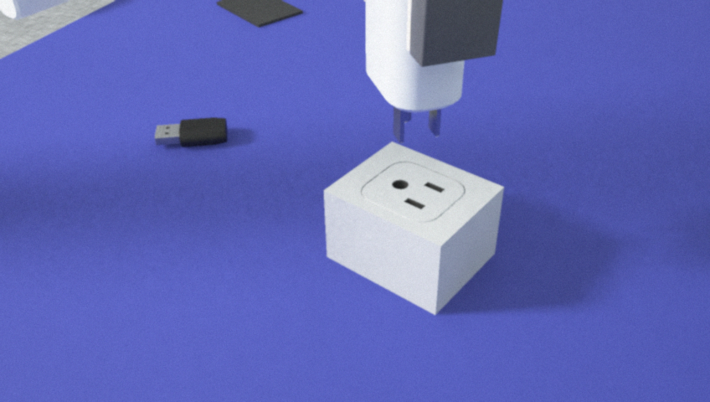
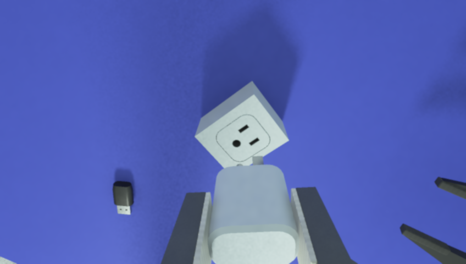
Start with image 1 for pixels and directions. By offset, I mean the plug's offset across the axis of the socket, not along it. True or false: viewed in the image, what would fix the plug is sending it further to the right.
True
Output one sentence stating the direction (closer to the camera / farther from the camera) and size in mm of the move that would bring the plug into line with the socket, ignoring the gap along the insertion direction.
Move it 4 mm farther from the camera.
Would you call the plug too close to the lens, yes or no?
Yes
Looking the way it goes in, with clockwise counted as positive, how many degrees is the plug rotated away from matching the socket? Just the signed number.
+33.7
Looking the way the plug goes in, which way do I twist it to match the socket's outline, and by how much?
Counterclockwise, 33.7°
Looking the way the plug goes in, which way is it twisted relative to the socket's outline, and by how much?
Clockwise, 33.7°
